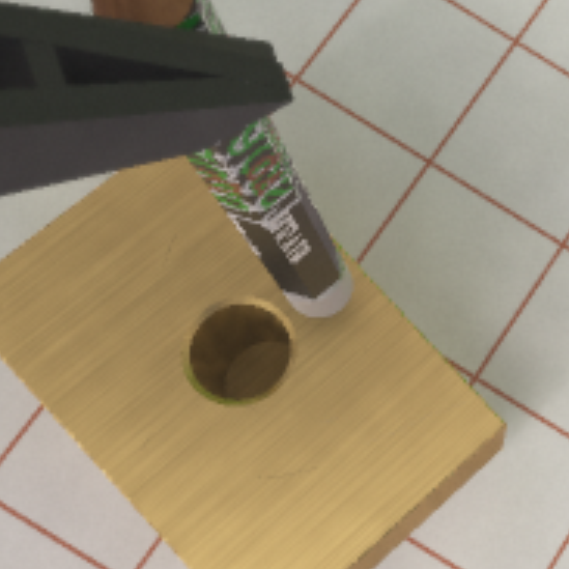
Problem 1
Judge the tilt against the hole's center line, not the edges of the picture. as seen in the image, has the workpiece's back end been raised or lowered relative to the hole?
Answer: it's been raised.

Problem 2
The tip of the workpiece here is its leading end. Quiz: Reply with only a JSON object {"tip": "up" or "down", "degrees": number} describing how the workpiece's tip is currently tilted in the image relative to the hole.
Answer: {"tip": "down", "degrees": 2.3}

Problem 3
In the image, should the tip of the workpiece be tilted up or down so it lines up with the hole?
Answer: up

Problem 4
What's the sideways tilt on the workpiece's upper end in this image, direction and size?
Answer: Left, 3.2°

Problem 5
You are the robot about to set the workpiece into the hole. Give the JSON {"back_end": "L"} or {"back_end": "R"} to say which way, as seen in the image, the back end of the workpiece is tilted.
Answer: {"back_end": "L"}

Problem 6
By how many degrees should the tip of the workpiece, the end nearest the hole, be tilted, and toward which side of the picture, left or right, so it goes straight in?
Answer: 3.2° to the left

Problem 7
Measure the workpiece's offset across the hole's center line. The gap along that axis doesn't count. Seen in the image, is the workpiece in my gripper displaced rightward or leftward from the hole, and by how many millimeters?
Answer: Rightward, 10.8 mm

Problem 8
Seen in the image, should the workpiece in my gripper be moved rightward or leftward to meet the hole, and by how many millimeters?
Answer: Leftward, 10.8 mm

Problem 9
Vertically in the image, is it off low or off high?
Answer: High
